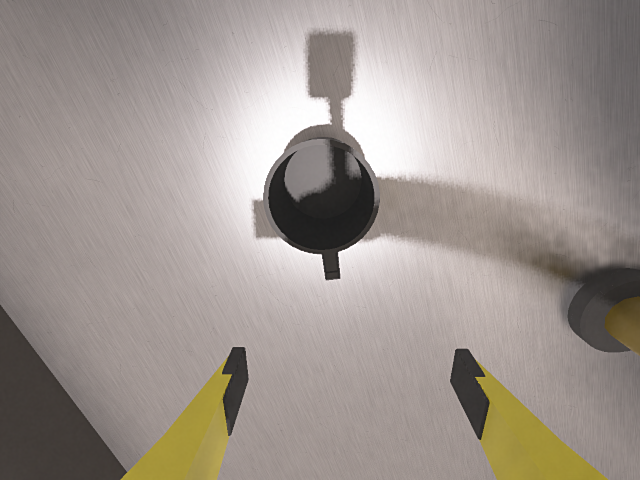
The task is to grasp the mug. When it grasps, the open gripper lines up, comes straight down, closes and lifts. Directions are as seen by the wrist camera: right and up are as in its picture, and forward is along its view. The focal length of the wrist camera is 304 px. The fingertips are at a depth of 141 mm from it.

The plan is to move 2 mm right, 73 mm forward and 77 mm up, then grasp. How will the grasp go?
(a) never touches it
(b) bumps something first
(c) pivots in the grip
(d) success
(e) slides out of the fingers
b

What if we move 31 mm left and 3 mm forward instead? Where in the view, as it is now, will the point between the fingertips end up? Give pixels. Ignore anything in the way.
(282, 361)

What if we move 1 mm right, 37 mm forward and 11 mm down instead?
(344, 356)

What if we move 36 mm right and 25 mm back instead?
(450, 390)

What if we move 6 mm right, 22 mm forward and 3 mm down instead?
(356, 352)

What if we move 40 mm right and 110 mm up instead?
(434, 127)

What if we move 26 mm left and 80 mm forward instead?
(303, 319)

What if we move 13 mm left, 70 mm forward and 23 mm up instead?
(320, 290)

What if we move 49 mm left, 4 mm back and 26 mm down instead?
(242, 425)
